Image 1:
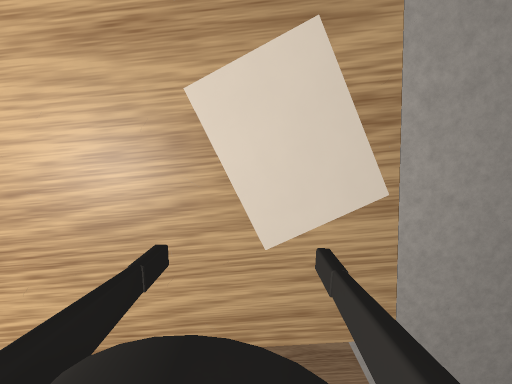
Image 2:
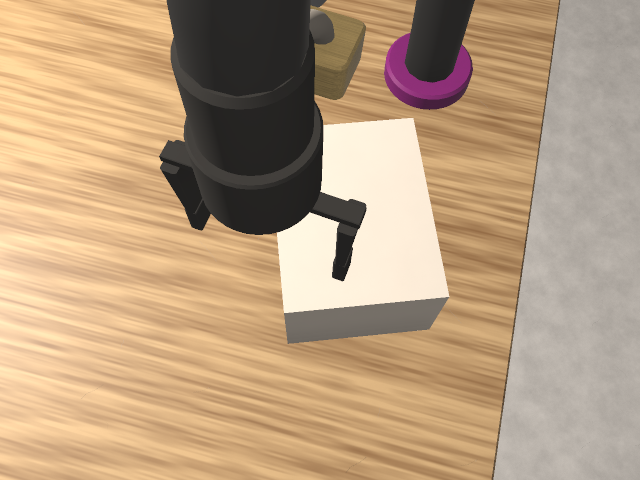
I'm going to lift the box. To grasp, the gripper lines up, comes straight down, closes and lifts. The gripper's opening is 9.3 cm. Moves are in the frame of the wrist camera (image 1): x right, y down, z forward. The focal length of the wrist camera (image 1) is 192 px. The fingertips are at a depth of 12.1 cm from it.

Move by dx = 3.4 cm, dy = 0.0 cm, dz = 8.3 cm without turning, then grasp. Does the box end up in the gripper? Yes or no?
No
